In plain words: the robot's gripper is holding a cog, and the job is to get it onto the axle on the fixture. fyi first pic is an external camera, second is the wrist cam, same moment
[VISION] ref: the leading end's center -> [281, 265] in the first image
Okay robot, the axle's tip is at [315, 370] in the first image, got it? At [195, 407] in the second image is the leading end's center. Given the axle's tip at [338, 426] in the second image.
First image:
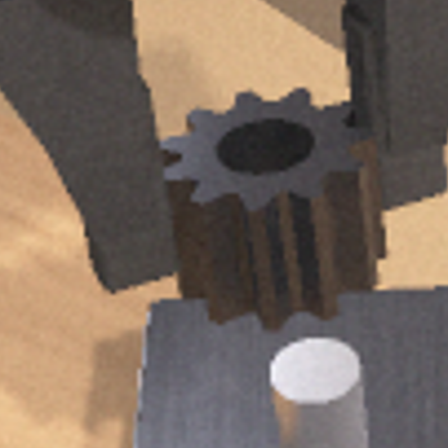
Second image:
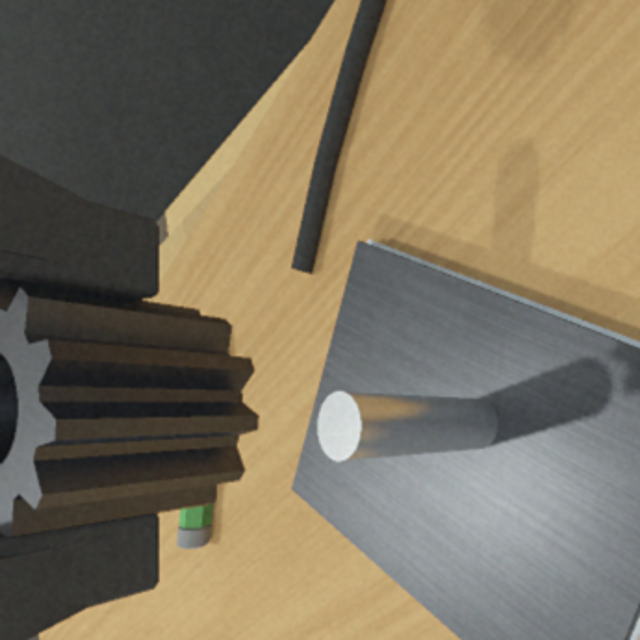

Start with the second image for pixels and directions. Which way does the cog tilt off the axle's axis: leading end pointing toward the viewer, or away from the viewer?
Away

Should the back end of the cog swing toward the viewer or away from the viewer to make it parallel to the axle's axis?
Away

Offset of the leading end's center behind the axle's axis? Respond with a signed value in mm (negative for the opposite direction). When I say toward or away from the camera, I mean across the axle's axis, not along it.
0.4

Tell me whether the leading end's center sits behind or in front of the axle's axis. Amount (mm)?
0.4 mm behind

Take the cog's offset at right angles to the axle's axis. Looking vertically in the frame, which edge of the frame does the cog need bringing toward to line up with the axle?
The bottom edge

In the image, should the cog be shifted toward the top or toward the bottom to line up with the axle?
Toward the bottom

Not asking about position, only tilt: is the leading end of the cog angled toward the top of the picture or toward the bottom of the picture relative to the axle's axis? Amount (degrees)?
1° up
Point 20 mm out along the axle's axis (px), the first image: [302, 265]
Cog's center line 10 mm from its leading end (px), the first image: [273, 204]
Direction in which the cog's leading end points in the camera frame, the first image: [0.08, 0.83, 0.56]
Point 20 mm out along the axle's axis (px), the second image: [208, 428]
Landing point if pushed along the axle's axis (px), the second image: [337, 409]
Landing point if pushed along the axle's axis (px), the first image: [296, 378]
